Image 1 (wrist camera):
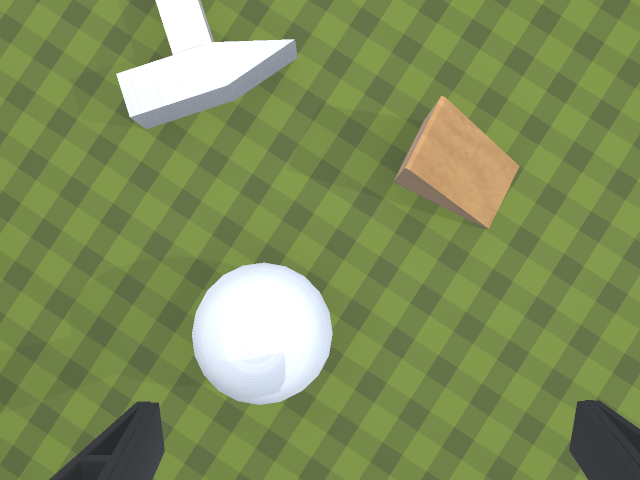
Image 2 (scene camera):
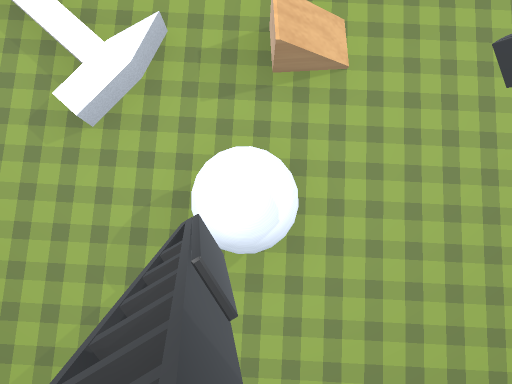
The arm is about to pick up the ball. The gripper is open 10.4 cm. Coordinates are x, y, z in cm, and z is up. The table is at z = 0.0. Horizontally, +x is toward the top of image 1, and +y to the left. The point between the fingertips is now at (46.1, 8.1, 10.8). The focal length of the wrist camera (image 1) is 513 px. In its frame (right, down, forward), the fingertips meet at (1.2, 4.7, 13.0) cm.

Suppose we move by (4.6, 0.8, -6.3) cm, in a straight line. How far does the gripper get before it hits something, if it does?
All the way
